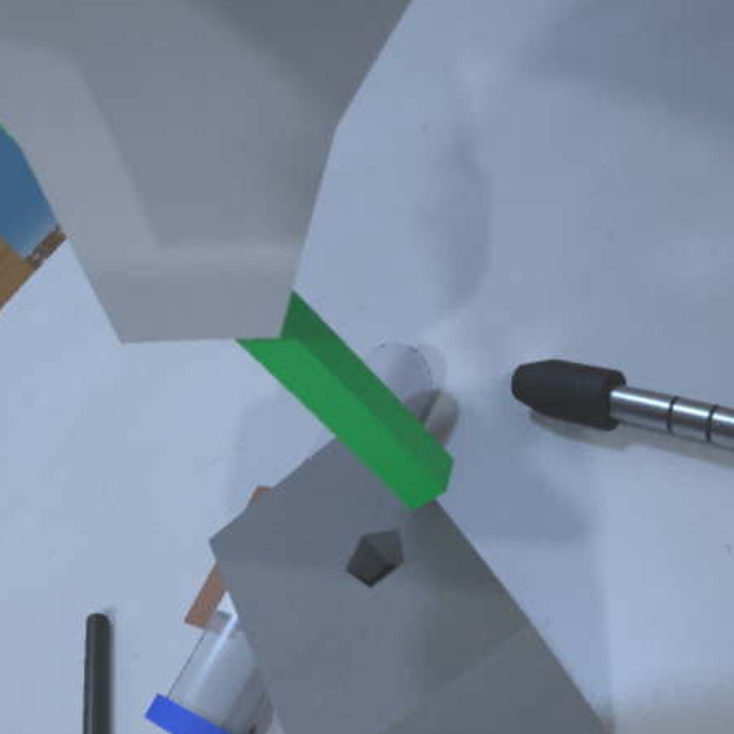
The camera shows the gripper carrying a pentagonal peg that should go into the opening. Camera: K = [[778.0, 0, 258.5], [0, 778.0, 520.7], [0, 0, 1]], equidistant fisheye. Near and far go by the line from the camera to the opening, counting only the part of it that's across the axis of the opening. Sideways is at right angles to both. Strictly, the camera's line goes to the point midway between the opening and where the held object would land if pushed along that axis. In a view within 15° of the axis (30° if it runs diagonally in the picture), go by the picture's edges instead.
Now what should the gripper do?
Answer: Tilt the pentagonal peg's tail end 4° to the right and 11° nearer to the camera, pivoting on its leading end. Roll it 22° anticlockwise, as seen from its tail end. Shift the pentagonal peg 10.7 mm to the left and 1.6 mm nearer to the camera. Then push it straight in.

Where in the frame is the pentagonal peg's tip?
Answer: (427, 482)

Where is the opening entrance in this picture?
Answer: (375, 556)

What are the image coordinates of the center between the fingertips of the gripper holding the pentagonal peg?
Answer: (204, 270)

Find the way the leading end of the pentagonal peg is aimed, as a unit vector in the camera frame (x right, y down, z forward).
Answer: [0.69, 0.57, 0.45]

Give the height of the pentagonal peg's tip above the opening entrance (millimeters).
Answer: 2.3 mm

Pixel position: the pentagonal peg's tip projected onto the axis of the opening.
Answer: (366, 547)

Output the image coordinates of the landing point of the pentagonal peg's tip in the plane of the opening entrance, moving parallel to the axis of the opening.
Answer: (435, 493)

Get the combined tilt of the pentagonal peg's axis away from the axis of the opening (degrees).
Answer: 12°
